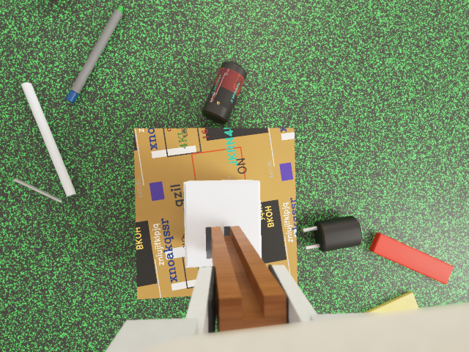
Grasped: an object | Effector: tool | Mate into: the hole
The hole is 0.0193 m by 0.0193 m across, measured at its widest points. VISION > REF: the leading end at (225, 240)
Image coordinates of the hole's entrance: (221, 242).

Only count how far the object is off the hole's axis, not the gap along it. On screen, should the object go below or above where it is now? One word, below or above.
below
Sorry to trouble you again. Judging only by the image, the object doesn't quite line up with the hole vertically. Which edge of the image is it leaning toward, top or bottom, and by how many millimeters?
Top, 2 mm
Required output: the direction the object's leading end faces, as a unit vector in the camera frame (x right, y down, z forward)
[-0.09, 0.00, 1.00]
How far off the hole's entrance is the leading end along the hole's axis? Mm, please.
Hard to tell when looking along the axis: about 0 to 15 mm. A look from the side would help.
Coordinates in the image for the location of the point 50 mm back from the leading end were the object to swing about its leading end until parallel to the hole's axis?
(235, 270)
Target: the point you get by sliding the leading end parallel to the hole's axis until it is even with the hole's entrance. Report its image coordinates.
(225, 239)
